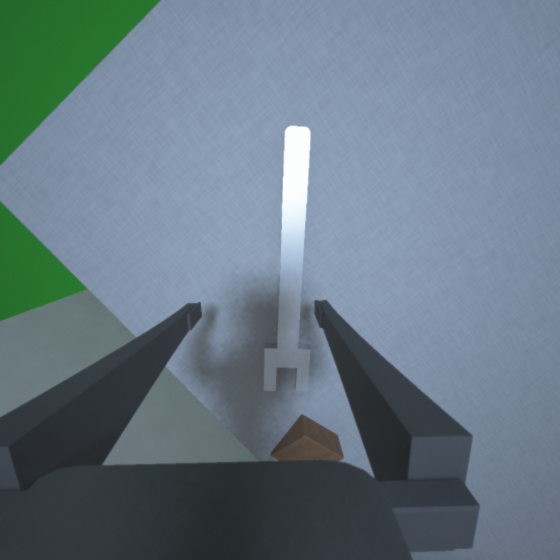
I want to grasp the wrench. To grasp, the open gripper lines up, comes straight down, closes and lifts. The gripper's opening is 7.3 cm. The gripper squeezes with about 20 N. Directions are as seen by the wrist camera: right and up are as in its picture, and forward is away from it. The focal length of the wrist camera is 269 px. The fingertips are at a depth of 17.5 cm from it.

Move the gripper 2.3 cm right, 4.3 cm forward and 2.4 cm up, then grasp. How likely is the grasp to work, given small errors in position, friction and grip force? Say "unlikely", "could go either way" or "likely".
unlikely

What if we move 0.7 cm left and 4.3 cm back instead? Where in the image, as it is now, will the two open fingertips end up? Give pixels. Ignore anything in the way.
[162, 318] and [311, 315]

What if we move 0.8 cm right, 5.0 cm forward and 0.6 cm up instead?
[228, 295] and [316, 294]

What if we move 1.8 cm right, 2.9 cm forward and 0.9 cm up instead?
[236, 292] and [333, 290]

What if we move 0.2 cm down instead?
[201, 313] and [314, 310]

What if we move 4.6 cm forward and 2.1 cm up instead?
[217, 277] and [307, 275]

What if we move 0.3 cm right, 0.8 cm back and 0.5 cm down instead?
[203, 319] and [320, 316]

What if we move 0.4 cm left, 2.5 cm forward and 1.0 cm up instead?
[206, 292] and [304, 290]
